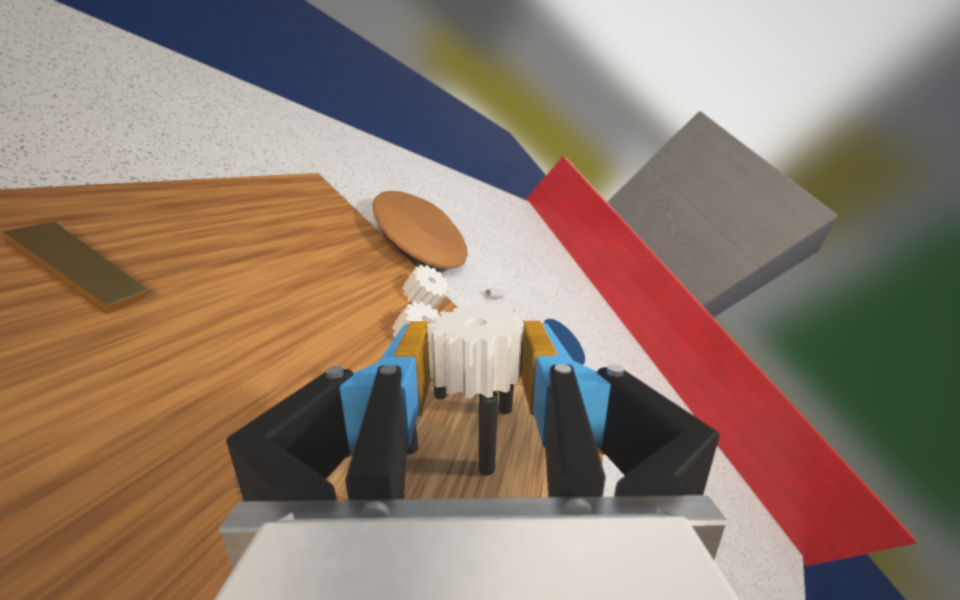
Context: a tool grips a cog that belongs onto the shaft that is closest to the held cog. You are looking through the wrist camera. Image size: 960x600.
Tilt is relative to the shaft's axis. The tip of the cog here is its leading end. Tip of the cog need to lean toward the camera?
No

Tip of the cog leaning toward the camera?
Yes

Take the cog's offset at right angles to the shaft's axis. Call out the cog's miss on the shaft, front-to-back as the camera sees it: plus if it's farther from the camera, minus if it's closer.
+1.6 mm

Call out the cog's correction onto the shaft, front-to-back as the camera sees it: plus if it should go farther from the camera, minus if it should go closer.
-1.6 mm

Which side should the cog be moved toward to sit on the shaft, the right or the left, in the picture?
right

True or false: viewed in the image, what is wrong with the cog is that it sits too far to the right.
False

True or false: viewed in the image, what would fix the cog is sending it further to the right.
True
